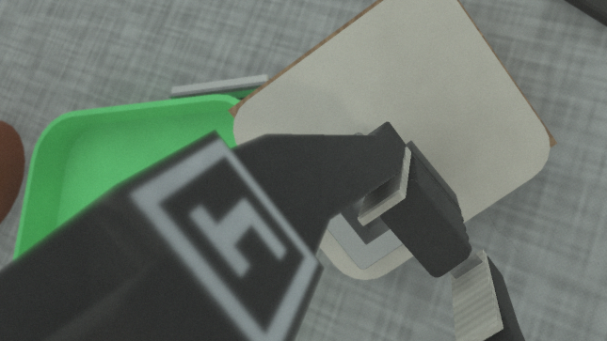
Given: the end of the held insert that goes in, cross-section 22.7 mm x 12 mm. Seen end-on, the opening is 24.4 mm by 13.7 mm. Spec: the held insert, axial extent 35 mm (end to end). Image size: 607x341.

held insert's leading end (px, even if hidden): (418,177)
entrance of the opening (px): (360,204)
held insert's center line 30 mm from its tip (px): (424,224)
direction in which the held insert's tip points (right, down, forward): [-0.04, -0.25, 0.97]
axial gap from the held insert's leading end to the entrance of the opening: 3 mm
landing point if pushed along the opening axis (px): (418,174)
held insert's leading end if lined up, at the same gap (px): (359,208)
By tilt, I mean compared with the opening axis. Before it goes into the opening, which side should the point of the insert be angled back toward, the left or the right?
It should be angled back toward the right.
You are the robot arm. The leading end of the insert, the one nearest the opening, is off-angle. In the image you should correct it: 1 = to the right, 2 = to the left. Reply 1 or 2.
1
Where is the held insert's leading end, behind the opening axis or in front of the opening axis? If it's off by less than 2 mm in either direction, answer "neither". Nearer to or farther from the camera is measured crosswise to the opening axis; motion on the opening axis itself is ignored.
in front
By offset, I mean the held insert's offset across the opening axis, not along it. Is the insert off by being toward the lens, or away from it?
Toward the lens, 12 mm.
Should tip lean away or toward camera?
away
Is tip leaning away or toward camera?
toward
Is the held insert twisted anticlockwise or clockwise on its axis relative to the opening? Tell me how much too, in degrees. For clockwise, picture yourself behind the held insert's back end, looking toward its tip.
anticlockwise, 2.0°
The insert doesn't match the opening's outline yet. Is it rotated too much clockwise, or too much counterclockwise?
It's rotated too much counterclockwise.
